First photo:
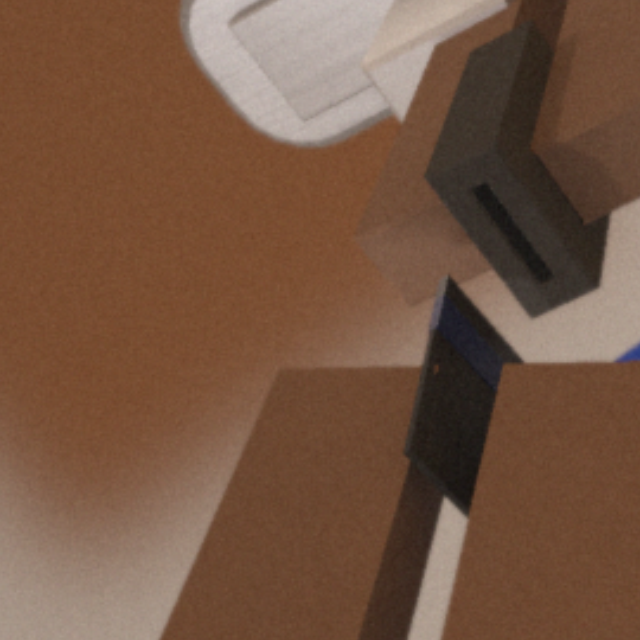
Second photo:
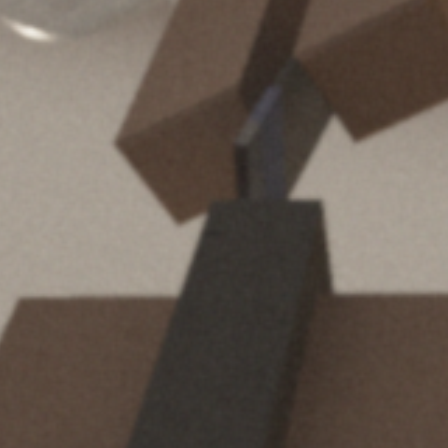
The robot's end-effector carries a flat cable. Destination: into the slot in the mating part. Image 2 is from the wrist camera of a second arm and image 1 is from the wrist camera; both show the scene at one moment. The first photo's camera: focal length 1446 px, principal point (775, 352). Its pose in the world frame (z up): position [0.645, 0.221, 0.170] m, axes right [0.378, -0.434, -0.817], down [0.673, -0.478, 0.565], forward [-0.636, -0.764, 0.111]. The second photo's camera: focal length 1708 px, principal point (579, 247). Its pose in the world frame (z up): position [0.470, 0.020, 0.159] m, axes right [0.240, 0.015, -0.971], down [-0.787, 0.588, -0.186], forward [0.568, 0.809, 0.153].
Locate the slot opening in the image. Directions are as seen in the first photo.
(513, 236)

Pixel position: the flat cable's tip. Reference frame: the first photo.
(482, 321)

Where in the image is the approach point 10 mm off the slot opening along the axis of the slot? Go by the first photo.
(499, 291)

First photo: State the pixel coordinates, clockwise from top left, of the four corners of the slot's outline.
(470, 191), (485, 183), (555, 279), (540, 285)

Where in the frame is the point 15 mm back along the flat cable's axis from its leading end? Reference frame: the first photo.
(470, 405)

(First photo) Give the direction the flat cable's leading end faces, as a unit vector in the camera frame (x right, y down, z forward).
[-0.10, -0.50, 0.86]

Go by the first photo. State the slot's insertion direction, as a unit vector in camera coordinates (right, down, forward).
[-0.02, -0.58, 0.81]

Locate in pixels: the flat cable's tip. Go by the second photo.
(243, 208)

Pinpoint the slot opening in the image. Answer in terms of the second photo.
(283, 299)

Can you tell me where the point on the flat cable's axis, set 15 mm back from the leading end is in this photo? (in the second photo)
(293, 122)

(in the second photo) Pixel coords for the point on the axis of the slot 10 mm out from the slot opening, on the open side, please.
(301, 227)

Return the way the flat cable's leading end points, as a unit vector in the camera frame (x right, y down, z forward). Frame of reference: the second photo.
[-0.12, 0.52, -0.84]

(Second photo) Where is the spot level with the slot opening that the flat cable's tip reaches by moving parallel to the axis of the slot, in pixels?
(224, 269)

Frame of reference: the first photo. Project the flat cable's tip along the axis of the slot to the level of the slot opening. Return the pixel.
(495, 274)

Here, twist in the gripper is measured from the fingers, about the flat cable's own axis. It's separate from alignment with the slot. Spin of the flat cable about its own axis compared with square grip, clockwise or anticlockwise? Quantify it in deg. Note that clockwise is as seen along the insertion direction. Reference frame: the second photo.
anticlockwise, 31°

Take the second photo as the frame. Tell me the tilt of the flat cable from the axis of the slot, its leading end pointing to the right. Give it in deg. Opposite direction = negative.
-7

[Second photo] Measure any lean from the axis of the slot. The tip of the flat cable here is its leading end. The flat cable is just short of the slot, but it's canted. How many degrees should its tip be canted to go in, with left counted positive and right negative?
-7°

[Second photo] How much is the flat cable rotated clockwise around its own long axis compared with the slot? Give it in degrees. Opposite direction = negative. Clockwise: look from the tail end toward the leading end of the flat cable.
-4

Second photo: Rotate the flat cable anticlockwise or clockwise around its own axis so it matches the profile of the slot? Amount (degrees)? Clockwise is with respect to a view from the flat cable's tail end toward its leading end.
clockwise, 4°

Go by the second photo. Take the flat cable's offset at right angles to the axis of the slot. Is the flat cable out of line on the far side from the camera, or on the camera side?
On the camera side, 1.3 mm.

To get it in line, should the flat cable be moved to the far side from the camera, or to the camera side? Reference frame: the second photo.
To the far side from the camera, 1.3 mm.

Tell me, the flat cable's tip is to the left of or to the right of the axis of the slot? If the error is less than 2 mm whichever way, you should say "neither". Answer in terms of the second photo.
left

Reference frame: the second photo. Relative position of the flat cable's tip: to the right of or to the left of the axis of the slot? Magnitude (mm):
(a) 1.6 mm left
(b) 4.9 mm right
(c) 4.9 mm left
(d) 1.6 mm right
c

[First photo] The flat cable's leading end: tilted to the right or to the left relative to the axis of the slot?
left
